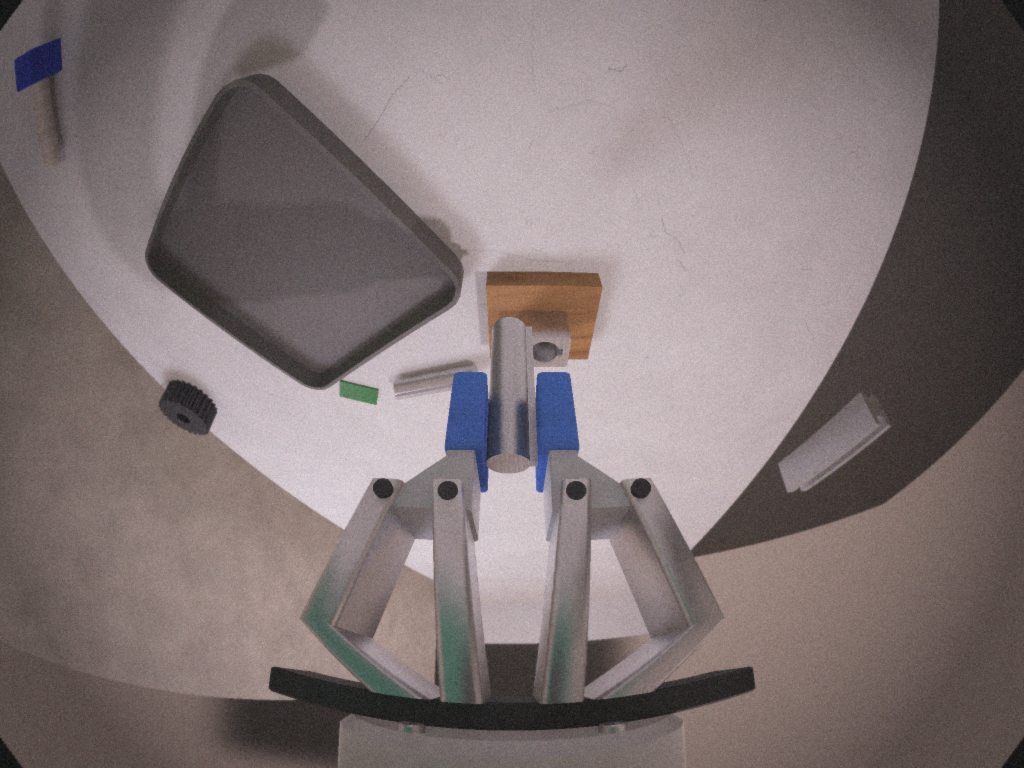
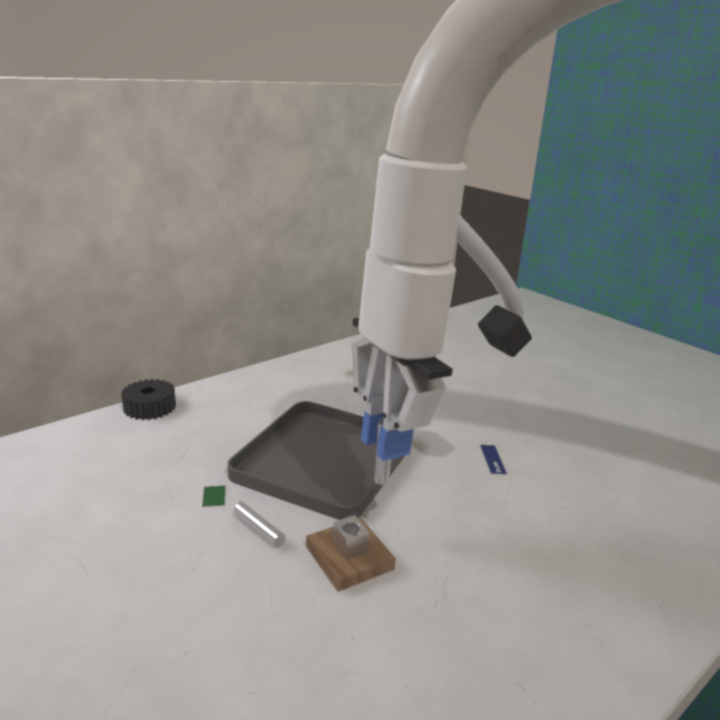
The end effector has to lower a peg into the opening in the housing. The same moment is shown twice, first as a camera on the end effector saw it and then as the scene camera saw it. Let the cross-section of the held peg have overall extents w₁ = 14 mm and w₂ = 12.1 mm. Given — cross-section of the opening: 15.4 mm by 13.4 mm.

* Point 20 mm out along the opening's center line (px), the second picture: (352, 506)
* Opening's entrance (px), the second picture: (351, 527)
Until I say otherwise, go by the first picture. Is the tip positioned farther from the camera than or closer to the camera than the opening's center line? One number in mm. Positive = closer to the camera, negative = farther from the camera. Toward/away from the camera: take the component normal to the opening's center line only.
36.3
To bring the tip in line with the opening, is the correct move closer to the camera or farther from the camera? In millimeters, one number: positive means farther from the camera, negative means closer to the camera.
36.3
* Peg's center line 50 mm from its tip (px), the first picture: (508, 454)
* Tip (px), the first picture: (509, 329)
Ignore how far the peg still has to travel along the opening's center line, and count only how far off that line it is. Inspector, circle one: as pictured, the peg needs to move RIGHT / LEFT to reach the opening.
Right
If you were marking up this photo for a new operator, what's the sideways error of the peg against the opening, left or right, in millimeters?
Left, 13.7 mm
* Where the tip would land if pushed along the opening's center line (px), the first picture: (509, 291)
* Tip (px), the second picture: (381, 480)
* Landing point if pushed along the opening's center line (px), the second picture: (379, 502)
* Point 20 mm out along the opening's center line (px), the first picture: (546, 386)
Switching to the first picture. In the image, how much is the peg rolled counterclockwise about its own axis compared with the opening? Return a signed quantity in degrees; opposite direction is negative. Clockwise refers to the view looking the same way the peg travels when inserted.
0
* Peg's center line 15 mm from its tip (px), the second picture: (382, 464)
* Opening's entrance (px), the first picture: (544, 352)
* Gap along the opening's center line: 22.1 mm
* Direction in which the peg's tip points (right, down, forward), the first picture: [0.00, -0.78, 0.63]
